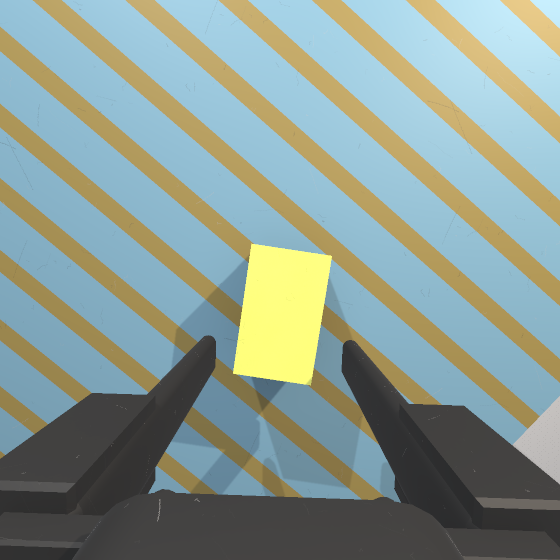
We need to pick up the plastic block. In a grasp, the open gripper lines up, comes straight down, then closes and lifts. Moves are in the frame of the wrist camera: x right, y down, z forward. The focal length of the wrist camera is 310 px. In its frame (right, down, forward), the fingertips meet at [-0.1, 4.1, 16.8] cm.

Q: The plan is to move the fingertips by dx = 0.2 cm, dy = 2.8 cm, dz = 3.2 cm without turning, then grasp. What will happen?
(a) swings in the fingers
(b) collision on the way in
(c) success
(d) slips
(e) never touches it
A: e

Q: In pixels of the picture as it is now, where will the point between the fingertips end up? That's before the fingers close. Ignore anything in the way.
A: [281, 386]

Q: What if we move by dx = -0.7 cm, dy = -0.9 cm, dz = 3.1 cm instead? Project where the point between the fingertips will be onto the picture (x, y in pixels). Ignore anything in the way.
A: [268, 330]

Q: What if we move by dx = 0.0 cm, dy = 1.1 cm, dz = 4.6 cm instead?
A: [279, 355]
